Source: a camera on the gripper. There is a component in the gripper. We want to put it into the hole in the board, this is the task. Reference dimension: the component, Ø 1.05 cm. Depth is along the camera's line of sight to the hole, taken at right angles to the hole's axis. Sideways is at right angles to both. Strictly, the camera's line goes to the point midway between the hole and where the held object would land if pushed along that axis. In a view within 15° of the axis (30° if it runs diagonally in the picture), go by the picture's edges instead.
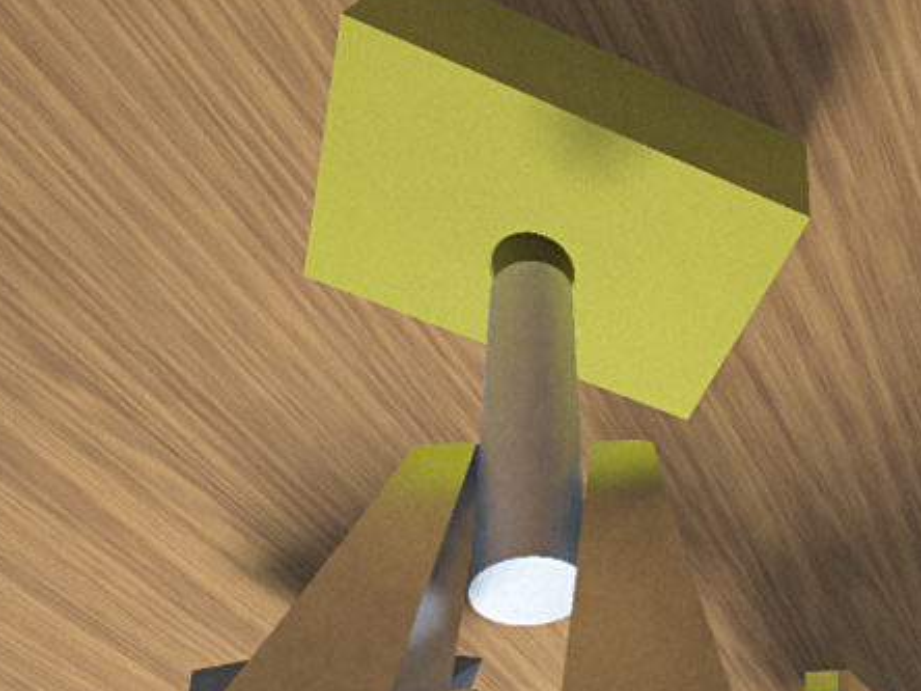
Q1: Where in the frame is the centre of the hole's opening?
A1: [532, 269]
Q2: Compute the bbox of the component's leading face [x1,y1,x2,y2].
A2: [489, 261, 572, 326]
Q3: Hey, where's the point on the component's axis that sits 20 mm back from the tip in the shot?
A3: [530, 404]
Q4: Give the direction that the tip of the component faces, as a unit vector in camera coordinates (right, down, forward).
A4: [-0.12, -0.66, 0.74]
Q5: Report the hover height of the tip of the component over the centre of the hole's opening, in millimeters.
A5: 17.3
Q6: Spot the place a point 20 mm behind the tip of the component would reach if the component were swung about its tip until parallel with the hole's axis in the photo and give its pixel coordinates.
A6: [489, 399]
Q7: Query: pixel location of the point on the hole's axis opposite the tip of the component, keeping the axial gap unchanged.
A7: [502, 340]
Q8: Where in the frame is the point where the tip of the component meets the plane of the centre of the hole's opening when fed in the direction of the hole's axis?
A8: [559, 226]
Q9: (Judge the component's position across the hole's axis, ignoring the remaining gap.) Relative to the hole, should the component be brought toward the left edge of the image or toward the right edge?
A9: It should be brought toward the left edge.
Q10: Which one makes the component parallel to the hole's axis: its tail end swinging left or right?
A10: Left
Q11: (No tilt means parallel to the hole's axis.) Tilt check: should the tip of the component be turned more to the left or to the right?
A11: right
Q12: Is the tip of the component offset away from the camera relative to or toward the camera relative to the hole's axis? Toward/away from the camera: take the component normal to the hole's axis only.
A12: Toward
